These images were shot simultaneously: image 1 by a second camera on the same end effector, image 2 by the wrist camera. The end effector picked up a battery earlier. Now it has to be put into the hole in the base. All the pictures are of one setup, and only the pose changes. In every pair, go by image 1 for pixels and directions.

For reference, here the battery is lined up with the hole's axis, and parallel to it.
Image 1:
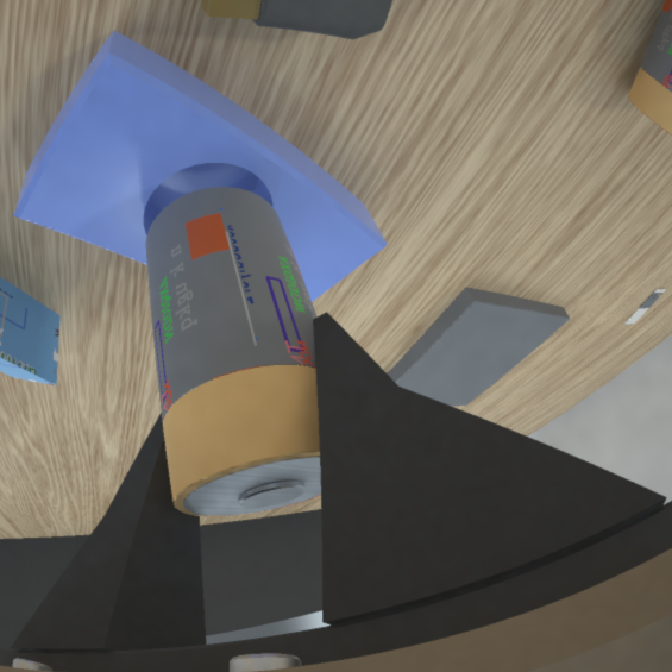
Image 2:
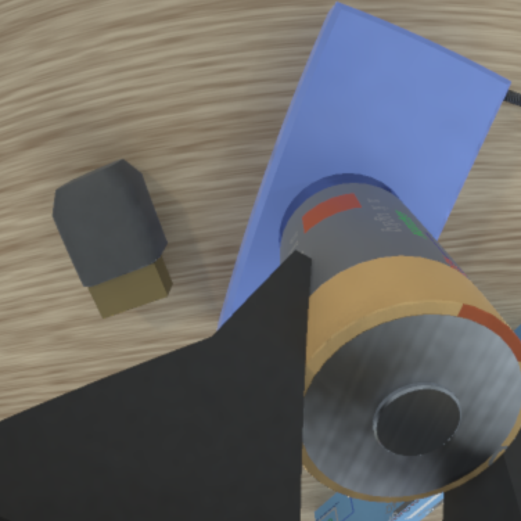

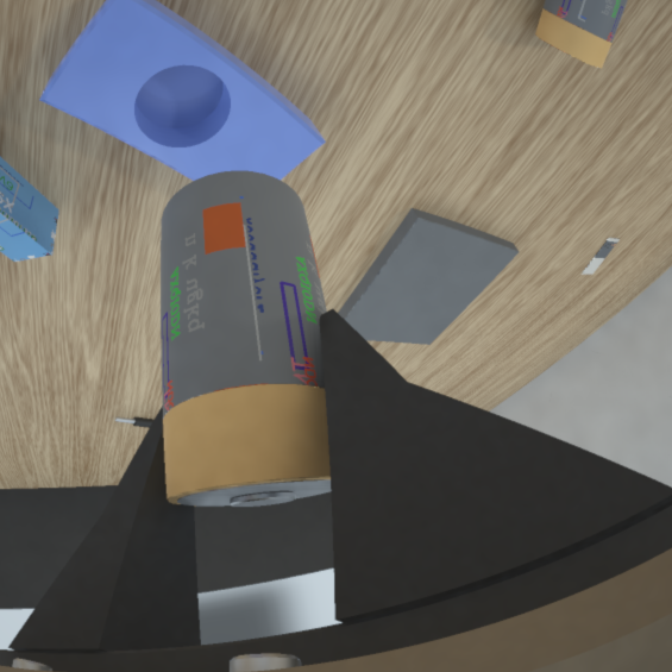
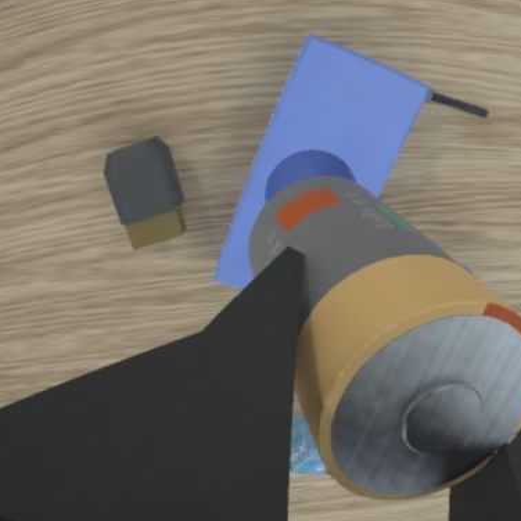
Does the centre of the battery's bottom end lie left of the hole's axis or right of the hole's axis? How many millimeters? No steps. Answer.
5 mm right
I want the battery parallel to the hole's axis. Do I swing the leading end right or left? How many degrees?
7 degrees left
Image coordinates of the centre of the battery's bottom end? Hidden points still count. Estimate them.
(233, 222)
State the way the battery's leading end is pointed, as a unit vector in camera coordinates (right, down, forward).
[-0.10, -0.95, 0.31]
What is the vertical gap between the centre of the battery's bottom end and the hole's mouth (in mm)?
69

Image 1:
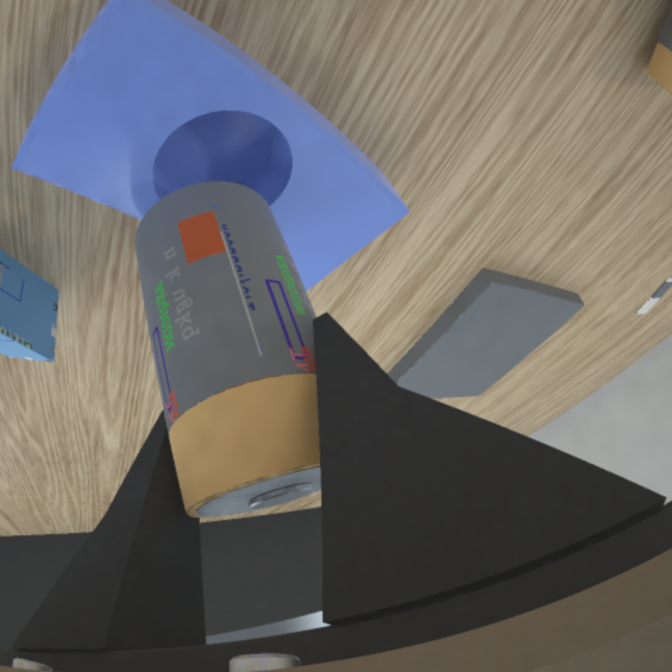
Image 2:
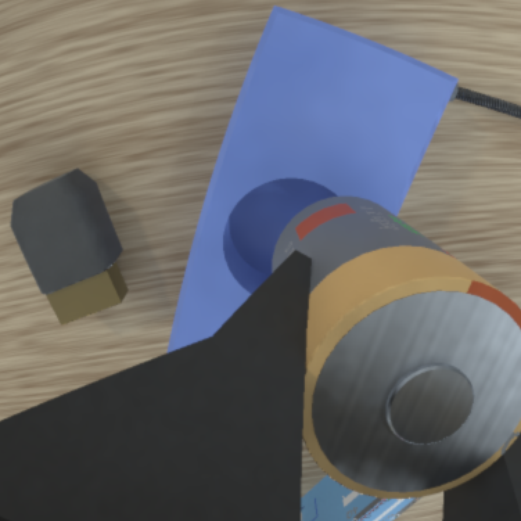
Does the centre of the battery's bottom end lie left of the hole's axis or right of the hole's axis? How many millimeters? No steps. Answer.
8 mm left
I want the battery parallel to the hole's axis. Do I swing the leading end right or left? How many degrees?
3 degrees right
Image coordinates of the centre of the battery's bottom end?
(204, 235)
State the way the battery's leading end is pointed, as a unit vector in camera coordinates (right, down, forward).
[-0.26, -0.90, 0.36]
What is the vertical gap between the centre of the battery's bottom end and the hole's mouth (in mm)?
10

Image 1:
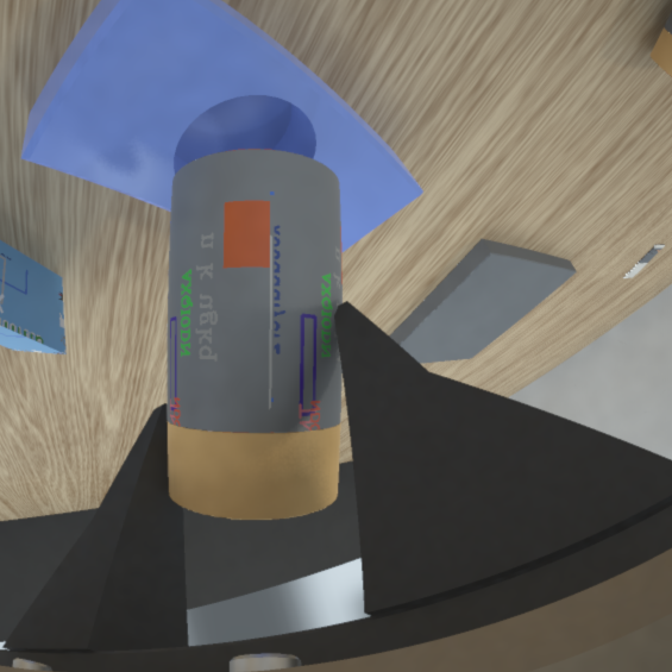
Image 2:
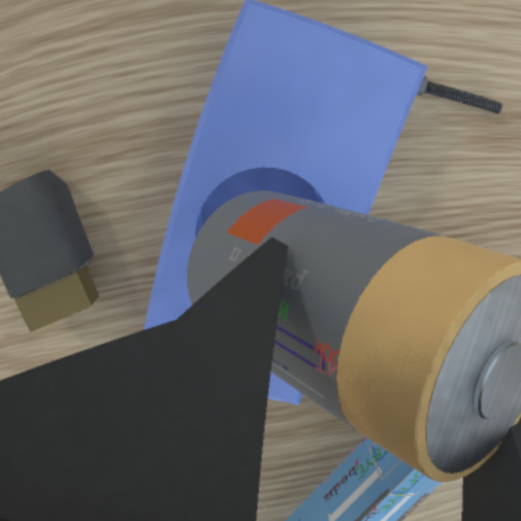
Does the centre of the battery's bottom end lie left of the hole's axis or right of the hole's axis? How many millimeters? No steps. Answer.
1 mm left
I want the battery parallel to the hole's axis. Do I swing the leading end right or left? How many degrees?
22 degrees left
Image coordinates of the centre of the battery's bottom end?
(255, 185)
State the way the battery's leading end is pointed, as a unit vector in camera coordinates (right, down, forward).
[0.01, -1.00, -0.09]
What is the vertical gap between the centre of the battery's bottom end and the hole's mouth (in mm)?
15
